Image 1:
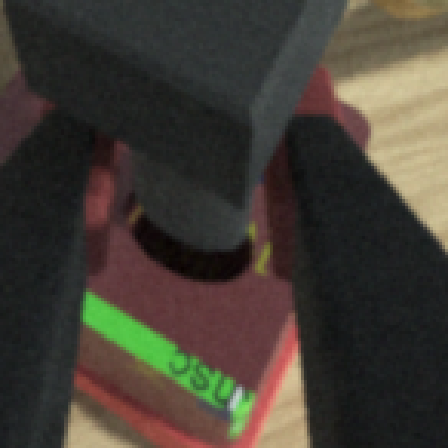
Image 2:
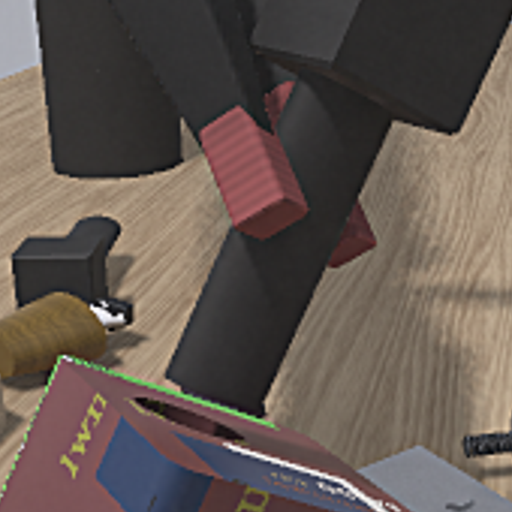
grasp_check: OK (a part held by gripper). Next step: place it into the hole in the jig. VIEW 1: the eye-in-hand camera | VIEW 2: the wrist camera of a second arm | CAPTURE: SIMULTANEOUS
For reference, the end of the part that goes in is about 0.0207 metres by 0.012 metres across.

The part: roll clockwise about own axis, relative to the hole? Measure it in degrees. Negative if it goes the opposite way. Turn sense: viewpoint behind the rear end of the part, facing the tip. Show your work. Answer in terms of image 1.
Across its tip, its midline runs from x=137, y=175 to x=245, y=236
Matched to the hole, that would run from x=137, y=175 to x=245, y=236
So it's rolled about 0°
Answer: 0

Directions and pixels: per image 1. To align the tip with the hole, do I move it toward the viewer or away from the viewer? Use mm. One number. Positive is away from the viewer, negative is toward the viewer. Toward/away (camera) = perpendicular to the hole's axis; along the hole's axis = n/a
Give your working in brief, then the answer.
Image 1: tip at x=190, y=205, hole at x=188, y=229
Image 2: tip at x=212, y=394, hole at x=190, y=419
Let g be the gap along the axis, d the offset away from image 1's camera, and s the offset to the right in image 1
s ≈ 0.4 mm
In image 1 it looks 3.8 mm out along the axis: 0.28 g + 0.96 d = 3.8
In image 2 it looks 5.8 mm out along the axis: 0.98 g - 0.09 d - 0.16 s = 5.8
Solving: g = 6.2 mm, d = 2.2 mm
Answer: -2.2

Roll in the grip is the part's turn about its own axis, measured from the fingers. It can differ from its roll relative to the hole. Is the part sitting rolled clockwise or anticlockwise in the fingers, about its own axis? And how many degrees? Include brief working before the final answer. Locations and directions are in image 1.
Across its tip, its midline runs from x=137, y=175 to x=245, y=236
Square in the fingers, that would run from x=129, y=203 to x=251, y=206
So it's rolled about 28° clockwise
Answer: clockwise, 28°
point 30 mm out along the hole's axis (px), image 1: x=188, y=167
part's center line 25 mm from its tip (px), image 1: x=190, y=150
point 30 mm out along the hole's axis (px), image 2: x=258, y=269
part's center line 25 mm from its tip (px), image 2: x=269, y=267
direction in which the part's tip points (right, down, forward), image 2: [-0.41, 0.90, 0.12]
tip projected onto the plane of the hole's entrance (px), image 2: x=198, y=424
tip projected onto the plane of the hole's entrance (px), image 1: x=190, y=216

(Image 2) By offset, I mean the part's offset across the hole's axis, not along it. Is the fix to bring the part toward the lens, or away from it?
Away from the lens, 1.4 mm.

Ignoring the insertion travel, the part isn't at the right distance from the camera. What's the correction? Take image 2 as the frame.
Move it farther from the camera.
